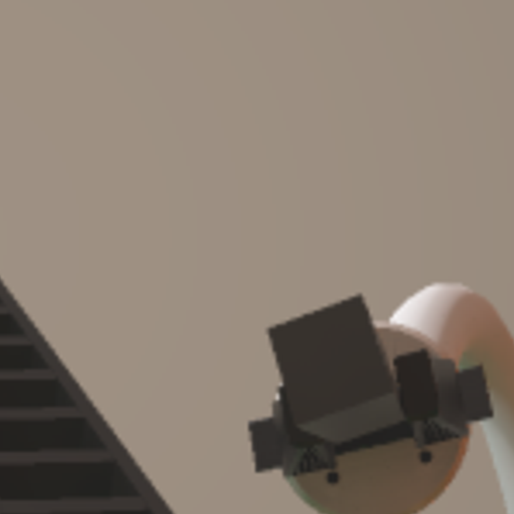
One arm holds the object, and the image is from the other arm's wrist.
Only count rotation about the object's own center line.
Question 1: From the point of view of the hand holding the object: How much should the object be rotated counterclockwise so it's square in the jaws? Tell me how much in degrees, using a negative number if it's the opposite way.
6
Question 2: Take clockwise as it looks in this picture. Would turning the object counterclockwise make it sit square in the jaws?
no
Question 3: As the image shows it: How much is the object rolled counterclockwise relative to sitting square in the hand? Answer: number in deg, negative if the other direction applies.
6
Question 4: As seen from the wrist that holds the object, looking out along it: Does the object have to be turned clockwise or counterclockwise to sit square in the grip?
counterclockwise
